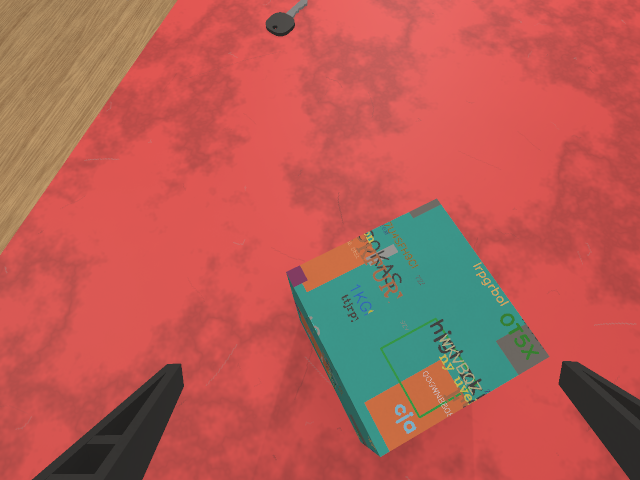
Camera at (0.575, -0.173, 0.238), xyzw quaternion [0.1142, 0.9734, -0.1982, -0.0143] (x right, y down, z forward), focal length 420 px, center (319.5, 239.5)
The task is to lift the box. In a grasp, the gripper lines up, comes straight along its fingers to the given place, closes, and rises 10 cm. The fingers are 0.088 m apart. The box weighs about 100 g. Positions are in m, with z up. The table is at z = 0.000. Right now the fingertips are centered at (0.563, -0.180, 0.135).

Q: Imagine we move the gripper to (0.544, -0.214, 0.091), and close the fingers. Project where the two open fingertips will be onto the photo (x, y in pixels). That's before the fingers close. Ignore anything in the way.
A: (266, 278) and (507, 276)

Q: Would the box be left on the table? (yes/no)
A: yes
